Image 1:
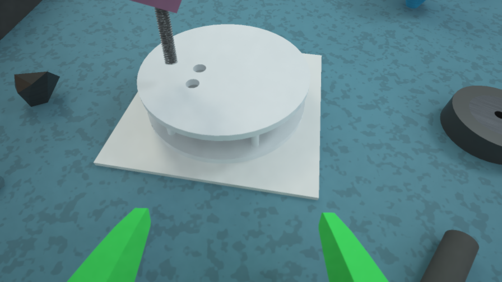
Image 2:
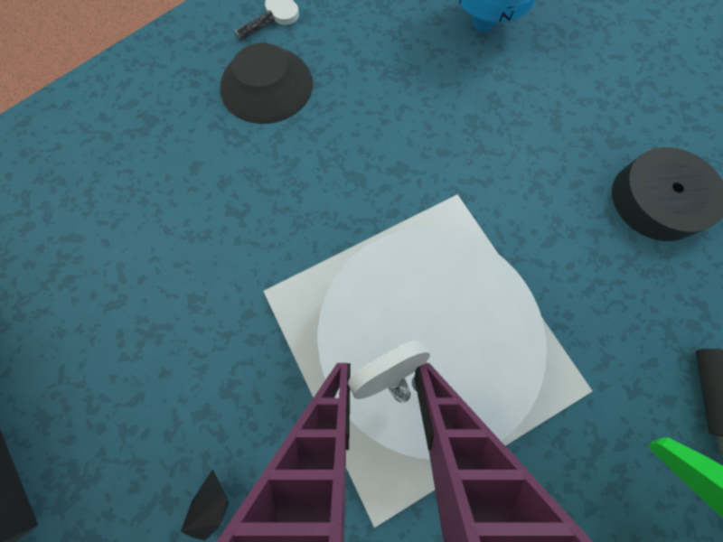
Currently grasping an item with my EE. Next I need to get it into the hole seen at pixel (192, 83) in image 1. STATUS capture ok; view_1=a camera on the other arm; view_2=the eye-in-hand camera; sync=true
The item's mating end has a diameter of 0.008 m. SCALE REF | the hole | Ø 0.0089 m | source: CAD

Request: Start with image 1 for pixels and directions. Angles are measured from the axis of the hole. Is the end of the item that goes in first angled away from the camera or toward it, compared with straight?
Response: toward
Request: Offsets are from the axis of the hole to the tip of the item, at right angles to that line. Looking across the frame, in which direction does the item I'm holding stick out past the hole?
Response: To the left.
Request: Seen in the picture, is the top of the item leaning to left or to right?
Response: right
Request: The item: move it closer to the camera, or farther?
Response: Closer
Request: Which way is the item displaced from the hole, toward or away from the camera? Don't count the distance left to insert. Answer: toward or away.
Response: away
